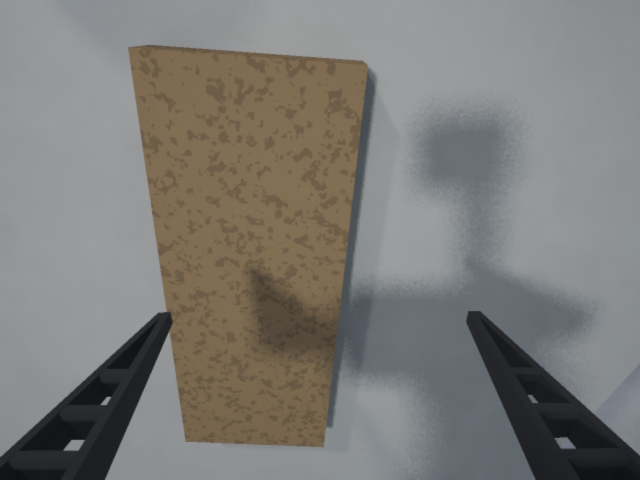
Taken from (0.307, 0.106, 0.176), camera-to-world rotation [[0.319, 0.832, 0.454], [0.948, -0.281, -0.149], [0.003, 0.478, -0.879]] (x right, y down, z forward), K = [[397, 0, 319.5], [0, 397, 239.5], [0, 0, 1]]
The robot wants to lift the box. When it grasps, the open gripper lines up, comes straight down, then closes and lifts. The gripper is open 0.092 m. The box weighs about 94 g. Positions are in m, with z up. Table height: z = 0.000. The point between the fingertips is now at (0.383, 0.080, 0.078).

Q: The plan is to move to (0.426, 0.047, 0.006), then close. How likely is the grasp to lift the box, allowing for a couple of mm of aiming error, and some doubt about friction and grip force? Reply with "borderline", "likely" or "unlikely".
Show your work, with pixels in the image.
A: Open fingertips: (200, 305) and (372, 304)
Their height above the table: 0.006 m
Way in: a finger hits the box at (185, 319).
Answer: unlikely

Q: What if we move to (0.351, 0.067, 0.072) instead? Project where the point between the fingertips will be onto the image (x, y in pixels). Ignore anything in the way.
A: (242, 234)

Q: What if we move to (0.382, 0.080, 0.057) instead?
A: (318, 276)

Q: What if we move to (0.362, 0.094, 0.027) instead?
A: (336, 186)
